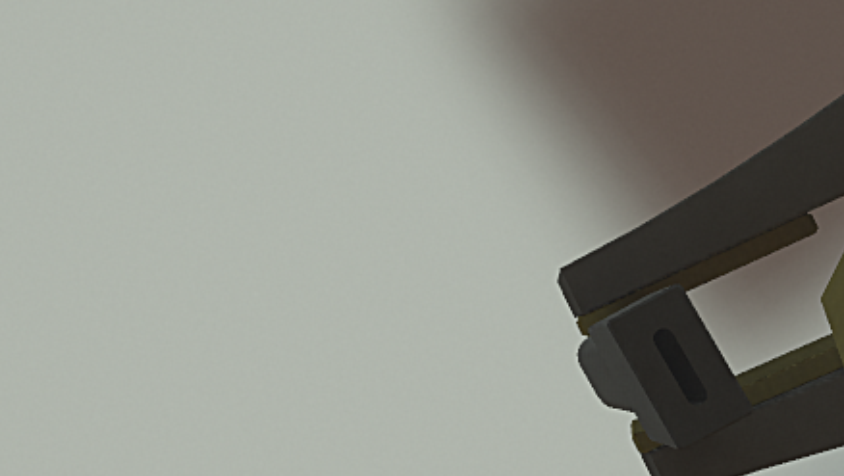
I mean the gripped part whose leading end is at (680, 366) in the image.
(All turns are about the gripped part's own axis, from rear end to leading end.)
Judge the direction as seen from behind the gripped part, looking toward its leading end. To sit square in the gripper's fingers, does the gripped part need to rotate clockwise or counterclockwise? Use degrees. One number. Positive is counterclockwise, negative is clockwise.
4.0
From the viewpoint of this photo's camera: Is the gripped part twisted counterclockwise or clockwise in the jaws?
Counterclockwise
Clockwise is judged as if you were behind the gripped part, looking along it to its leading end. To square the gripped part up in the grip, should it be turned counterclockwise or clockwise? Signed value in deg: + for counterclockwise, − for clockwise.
4.0
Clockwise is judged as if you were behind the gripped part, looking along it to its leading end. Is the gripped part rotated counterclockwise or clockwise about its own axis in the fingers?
Clockwise
